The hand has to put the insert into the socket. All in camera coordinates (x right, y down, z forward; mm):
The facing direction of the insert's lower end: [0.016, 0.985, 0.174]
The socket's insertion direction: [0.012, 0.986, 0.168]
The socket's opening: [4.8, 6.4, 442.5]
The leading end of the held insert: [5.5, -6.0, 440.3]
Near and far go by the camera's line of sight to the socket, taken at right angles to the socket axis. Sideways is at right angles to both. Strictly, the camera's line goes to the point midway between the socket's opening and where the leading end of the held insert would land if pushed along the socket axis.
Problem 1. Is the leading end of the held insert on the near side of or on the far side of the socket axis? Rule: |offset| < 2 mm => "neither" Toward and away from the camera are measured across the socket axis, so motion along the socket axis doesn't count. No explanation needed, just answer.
neither

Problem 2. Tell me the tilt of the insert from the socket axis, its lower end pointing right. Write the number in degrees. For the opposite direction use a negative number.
0

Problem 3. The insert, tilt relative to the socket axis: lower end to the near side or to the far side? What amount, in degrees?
0°

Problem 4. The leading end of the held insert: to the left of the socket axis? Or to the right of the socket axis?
Right
